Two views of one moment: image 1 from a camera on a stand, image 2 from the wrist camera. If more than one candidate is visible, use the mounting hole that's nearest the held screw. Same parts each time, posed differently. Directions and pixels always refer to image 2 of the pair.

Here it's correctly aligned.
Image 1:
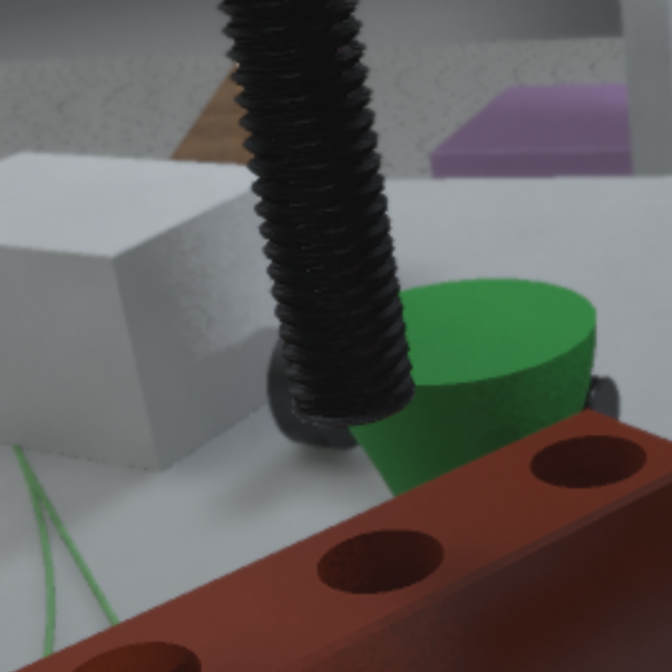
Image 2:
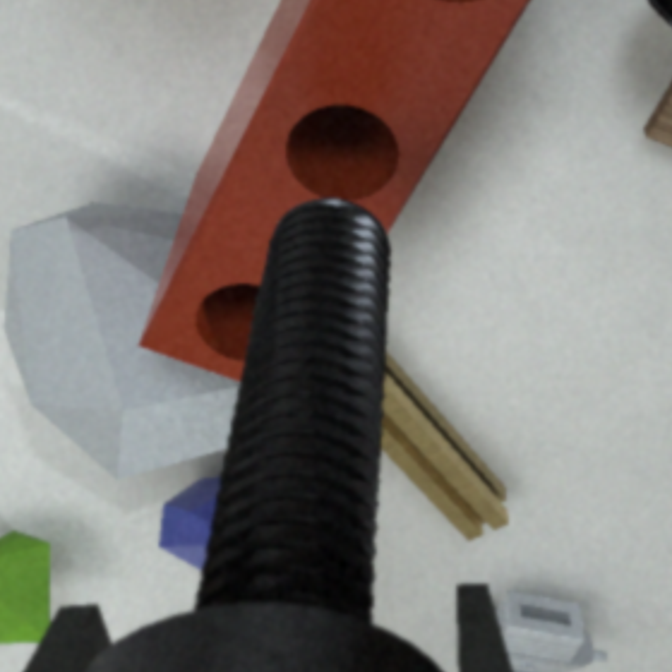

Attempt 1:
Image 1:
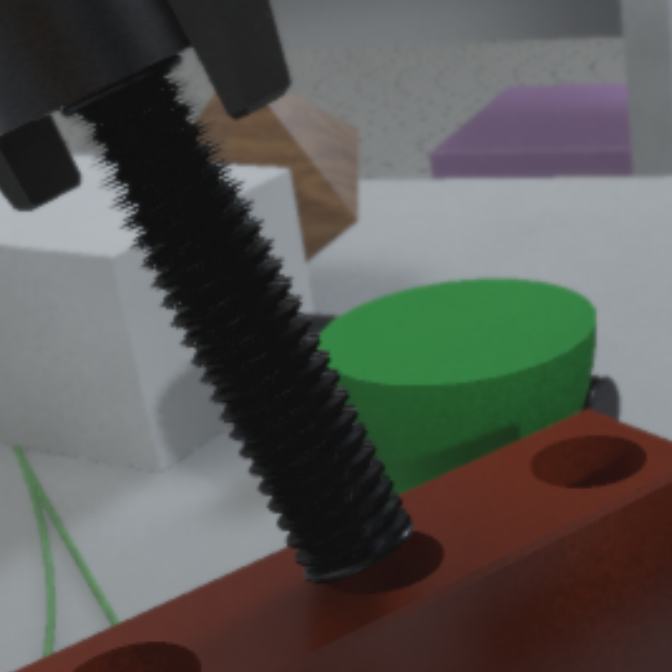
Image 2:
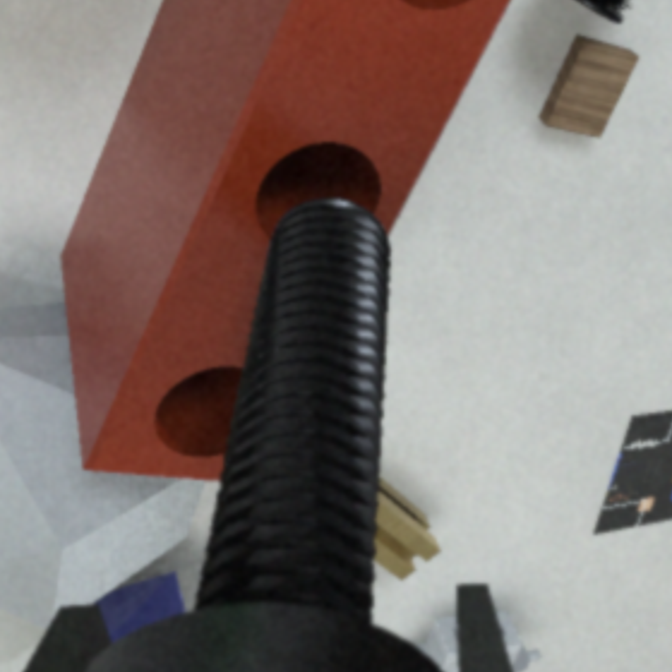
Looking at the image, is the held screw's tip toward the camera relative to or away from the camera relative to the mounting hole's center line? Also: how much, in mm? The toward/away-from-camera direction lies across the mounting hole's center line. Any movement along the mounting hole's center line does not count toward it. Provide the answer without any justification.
5.9 mm away
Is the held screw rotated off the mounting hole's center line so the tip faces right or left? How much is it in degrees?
18 degrees right
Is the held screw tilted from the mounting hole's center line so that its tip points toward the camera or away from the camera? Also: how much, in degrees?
6 degrees away
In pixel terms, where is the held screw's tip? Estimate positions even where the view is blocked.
x=330, y=244
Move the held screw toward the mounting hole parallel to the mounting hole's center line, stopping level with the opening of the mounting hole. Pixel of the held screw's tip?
x=323, y=228
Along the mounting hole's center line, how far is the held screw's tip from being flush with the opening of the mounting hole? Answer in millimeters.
4.9 mm

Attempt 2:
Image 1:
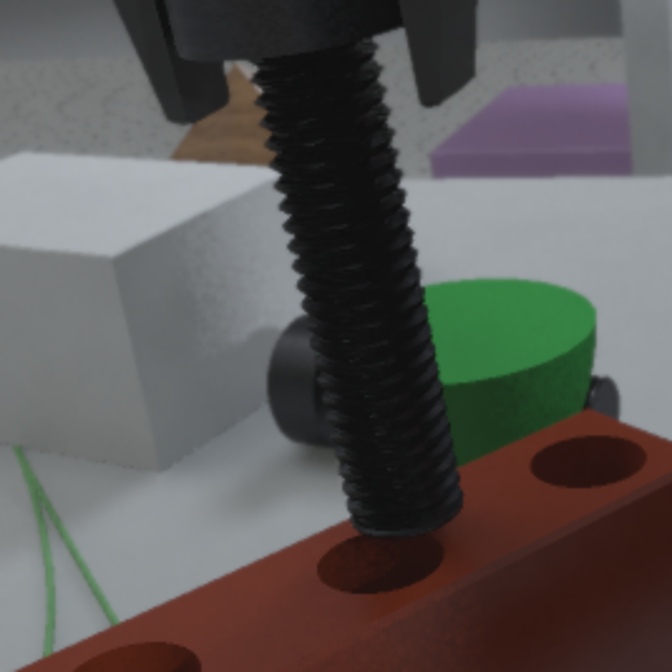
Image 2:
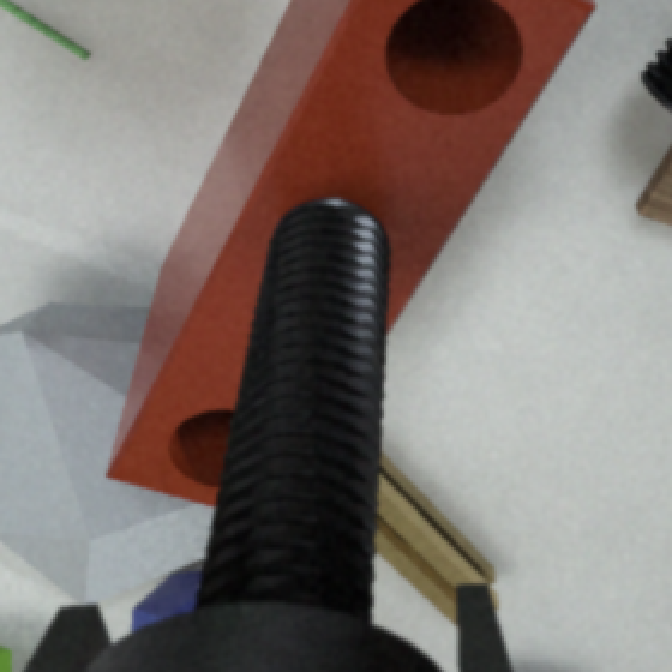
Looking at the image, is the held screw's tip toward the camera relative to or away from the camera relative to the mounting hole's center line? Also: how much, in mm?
9.2 mm toward
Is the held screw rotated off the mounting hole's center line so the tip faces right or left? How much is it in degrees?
3 degrees right
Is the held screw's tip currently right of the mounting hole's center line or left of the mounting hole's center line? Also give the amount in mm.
0.4 mm right
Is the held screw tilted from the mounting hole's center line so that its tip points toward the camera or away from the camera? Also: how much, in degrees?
1 degree toward
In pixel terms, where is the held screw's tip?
x=330, y=244
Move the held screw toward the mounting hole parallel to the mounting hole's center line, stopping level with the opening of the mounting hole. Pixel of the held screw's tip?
x=331, y=230
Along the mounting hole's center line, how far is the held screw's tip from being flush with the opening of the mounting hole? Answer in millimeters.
4.1 mm
